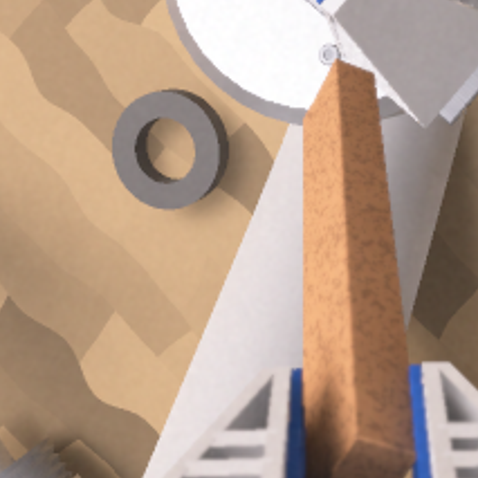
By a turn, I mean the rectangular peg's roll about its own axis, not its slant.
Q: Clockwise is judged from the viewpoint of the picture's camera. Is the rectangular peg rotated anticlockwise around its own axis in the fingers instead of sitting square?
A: no

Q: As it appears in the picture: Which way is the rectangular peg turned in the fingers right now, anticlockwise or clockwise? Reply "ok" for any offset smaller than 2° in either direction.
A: clockwise

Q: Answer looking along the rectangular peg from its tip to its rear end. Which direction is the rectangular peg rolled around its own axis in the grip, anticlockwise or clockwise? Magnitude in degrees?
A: anticlockwise, 26.2°
